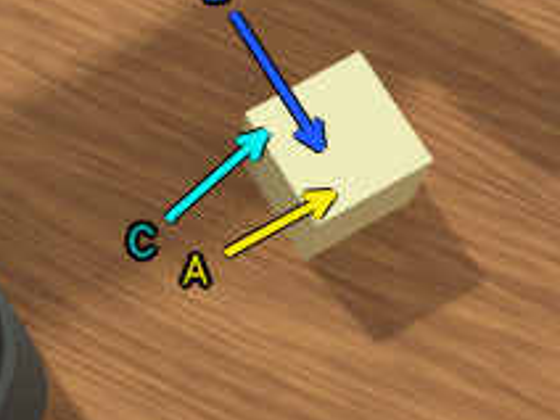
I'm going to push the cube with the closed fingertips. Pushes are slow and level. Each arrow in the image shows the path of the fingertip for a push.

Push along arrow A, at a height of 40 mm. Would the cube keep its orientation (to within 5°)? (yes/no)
no
